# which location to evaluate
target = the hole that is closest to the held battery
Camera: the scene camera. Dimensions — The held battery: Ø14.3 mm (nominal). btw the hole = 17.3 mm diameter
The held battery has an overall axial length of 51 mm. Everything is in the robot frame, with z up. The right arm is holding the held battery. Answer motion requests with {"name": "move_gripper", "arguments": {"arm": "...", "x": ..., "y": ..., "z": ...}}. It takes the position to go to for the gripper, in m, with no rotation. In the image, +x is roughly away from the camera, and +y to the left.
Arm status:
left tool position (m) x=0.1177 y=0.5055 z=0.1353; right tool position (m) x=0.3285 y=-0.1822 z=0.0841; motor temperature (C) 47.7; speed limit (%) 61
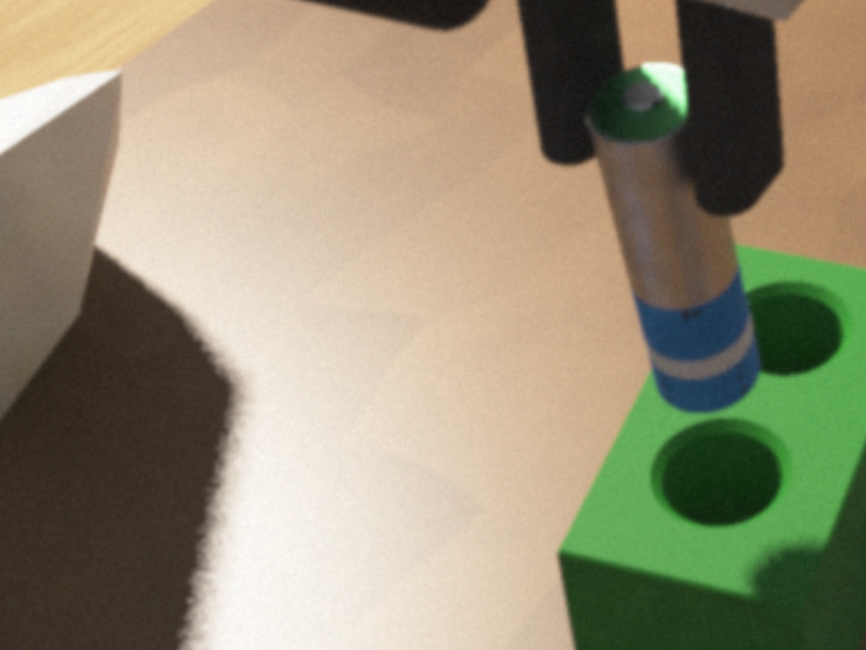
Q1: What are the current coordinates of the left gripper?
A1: x=0.1177 y=0.5055 z=0.1353
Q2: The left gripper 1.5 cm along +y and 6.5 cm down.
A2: {"name": "move_gripper", "arguments": {"arm": "left", "x": 0.1177, "y": 0.5205, "z": 0.0703}}
